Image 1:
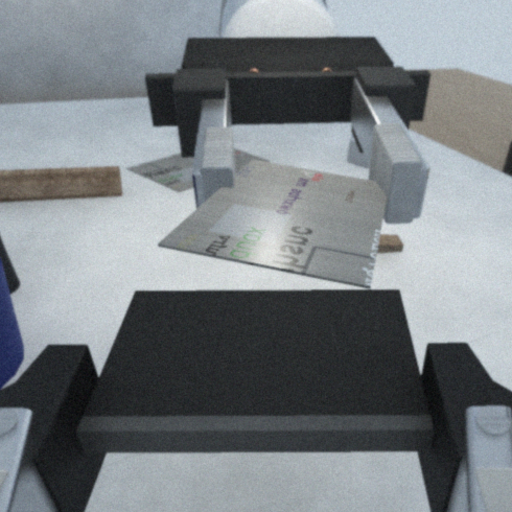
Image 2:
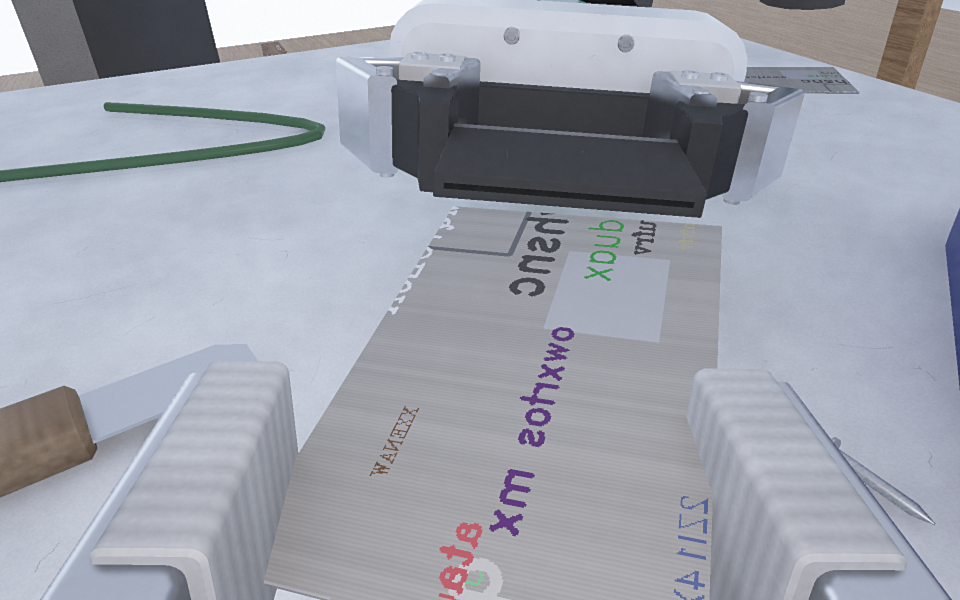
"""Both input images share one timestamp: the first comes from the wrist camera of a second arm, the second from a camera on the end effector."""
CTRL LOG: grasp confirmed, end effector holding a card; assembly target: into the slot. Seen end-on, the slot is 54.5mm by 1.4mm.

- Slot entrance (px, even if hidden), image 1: (267, 299)
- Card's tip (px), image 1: (261, 266)
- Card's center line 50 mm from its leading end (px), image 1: (301, 201)
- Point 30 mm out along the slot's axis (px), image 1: (273, 230)
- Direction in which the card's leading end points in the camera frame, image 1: [-0.19, 0.45, -0.87]
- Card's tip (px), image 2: (580, 216)
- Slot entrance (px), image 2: (567, 195)
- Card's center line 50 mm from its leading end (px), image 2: (521, 392)
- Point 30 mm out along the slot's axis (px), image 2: (572, 256)
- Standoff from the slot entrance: 12.5 mm
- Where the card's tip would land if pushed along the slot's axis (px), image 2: (577, 194)
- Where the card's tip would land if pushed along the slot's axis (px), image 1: (258, 297)

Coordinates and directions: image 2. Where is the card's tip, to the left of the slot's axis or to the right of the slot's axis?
Right

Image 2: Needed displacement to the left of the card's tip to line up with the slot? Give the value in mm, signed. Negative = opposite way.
2.2

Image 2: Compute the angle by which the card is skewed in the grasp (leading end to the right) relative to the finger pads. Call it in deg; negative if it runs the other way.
17

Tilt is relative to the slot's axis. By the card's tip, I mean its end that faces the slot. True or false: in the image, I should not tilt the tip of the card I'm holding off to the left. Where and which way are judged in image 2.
False

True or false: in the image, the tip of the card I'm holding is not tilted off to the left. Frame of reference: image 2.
True

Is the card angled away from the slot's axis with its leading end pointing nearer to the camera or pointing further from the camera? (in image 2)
Nearer

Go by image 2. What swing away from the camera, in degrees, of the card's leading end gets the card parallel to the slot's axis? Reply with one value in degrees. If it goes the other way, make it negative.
7

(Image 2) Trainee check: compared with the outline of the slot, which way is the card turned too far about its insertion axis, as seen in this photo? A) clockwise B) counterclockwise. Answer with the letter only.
B

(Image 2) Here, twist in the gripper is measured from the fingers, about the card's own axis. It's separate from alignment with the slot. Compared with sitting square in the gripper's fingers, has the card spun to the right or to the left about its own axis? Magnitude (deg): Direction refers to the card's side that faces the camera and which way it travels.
Left, 7°

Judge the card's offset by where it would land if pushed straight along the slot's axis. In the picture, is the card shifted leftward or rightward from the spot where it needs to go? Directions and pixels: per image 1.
It's shifted leftward.

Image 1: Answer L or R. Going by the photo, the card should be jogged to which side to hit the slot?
R
